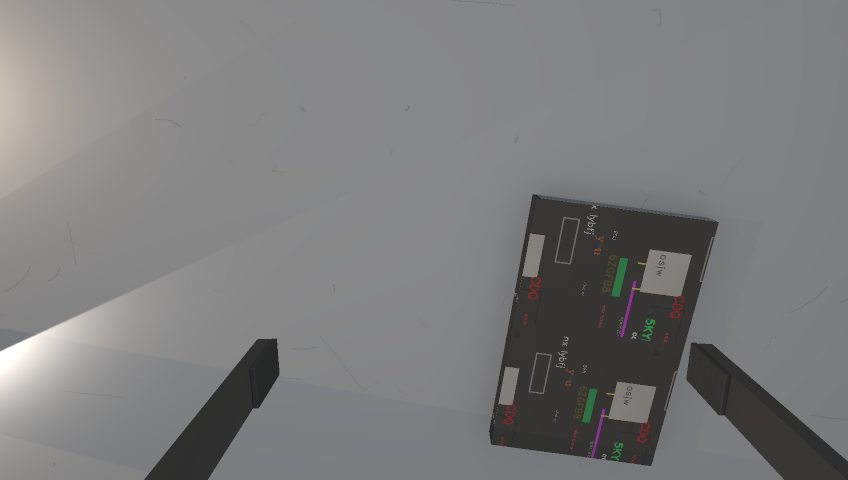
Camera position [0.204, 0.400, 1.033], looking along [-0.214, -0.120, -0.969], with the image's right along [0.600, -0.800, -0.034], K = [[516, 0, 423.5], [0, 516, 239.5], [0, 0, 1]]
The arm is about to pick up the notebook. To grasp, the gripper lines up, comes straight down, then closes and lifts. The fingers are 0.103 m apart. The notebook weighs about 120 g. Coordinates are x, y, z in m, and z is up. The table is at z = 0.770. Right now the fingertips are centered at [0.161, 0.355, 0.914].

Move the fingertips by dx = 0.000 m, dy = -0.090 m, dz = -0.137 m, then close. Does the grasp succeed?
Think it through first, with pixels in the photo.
Open fingertips: [497, 332] and [693, 334]
Their height above the table: 0.007 m
Way in: clear.
The fingers overlap it by 0.005 m from their tips.
Width at the pads: 0.091 m
Once gripped, the pads press on it about 10° from head-on.
Weight: about 120 g
Center of mass: [594, 335], 0.004 m horizontally from the middle of where it's gripped
The pads can hold that.
Answer: Yes.

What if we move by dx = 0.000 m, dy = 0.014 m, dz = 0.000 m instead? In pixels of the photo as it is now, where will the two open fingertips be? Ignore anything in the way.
[232, 325] and [645, 329]

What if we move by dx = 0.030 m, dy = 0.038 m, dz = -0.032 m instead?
[258, 160] and [611, 159]

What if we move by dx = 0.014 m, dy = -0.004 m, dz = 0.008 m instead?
[313, 338] and [757, 342]

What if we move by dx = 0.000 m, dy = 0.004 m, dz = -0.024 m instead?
[290, 311] and [639, 314]

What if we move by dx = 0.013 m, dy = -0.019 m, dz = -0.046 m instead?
[385, 297] and [691, 300]

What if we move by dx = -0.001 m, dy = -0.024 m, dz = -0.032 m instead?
[369, 354] and [696, 357]

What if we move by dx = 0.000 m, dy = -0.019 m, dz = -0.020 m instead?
[353, 361] and [705, 365]
